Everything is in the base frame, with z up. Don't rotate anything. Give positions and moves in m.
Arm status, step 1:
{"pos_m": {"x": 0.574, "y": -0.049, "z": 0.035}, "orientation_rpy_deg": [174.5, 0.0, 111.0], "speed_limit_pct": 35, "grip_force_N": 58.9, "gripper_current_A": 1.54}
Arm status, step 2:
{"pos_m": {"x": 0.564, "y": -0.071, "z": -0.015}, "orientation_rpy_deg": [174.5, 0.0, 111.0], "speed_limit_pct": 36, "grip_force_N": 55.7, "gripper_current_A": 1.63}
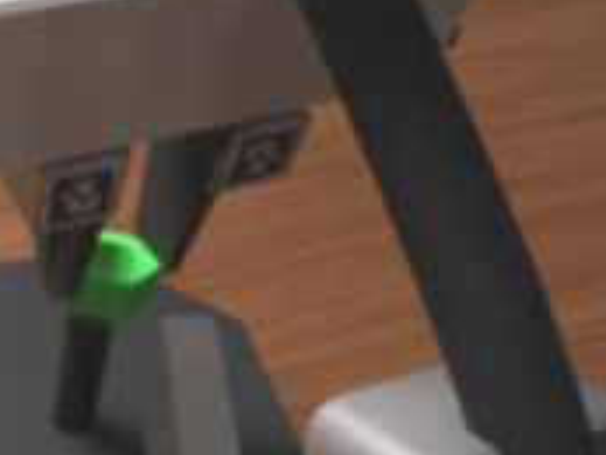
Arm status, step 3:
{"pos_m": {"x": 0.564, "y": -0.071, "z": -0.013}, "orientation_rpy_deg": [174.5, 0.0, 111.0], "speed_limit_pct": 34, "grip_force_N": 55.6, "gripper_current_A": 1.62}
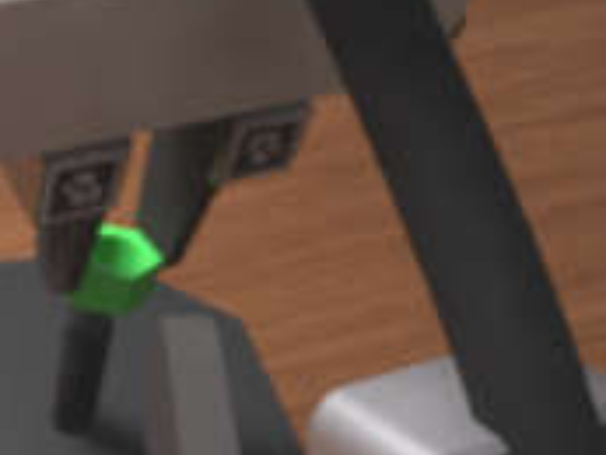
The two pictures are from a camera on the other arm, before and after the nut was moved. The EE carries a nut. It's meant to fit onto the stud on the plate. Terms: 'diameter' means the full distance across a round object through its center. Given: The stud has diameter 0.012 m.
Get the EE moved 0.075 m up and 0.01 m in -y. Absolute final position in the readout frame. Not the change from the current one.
{"x": 0.564, "y": -0.081, "z": 0.062}
